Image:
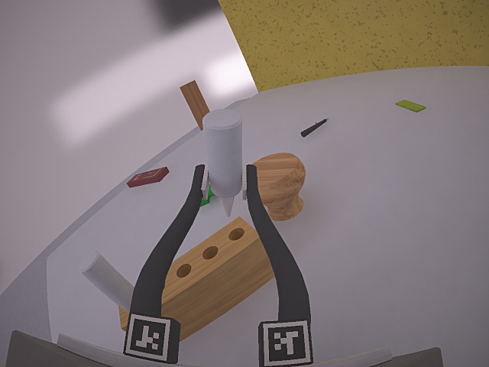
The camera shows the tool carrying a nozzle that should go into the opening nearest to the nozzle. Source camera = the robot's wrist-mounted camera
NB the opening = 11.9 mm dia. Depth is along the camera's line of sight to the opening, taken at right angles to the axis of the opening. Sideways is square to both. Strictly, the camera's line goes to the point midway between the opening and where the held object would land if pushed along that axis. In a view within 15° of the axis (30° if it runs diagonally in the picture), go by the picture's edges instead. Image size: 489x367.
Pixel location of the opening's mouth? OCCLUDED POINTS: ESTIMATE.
(236, 234)
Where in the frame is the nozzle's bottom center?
(228, 215)
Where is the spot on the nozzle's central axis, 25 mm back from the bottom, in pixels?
(226, 190)
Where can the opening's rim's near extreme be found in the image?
(239, 238)
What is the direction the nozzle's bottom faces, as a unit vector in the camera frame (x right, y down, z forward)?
[0.00, 0.71, 0.70]
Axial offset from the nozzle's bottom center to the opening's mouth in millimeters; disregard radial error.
14.6 mm
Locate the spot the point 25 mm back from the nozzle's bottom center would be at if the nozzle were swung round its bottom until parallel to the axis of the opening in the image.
(211, 185)
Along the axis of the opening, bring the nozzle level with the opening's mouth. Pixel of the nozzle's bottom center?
(237, 230)
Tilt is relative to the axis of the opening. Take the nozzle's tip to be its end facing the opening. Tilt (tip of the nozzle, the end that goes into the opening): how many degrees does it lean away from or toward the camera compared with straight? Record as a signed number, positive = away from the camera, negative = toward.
23°
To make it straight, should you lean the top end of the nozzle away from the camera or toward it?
away
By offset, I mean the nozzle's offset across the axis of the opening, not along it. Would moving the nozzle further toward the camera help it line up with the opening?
Yes
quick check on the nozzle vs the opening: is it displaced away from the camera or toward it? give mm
away from the camera, 2.8 mm
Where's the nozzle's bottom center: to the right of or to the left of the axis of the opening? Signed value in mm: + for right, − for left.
+1.7
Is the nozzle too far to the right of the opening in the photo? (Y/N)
Y
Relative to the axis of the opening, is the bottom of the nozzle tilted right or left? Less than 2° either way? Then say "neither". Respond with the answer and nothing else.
Left
